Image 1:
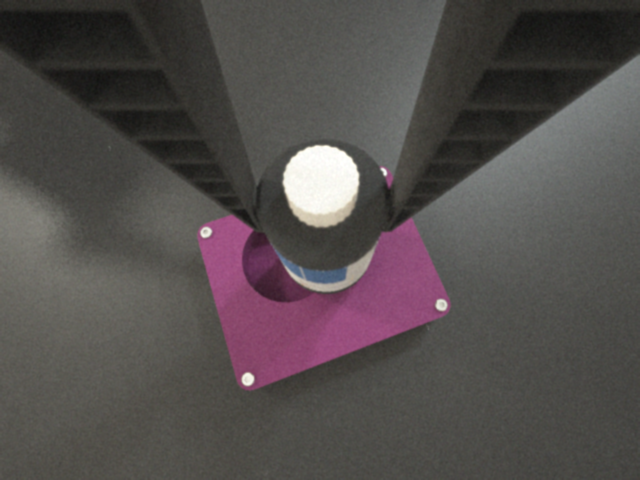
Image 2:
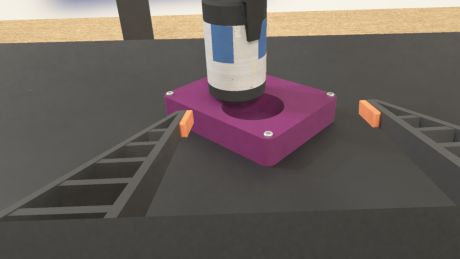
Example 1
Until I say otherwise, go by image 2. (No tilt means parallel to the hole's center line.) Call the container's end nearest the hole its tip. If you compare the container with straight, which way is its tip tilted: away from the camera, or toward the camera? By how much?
Away from the camera, 2 degrees

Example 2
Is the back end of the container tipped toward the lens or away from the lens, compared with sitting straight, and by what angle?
Toward the lens, 2°

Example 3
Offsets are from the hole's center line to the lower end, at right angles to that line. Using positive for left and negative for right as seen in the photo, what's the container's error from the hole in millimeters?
+12 mm

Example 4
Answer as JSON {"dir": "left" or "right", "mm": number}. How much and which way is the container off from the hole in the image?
{"dir": "left", "mm": 12}

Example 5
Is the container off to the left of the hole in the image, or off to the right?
It's off to the left.

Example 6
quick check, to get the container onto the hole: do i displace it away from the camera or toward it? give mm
toward the camera, 18 mm

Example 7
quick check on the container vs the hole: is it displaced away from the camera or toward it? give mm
away from the camera, 18 mm

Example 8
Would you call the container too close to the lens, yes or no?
No
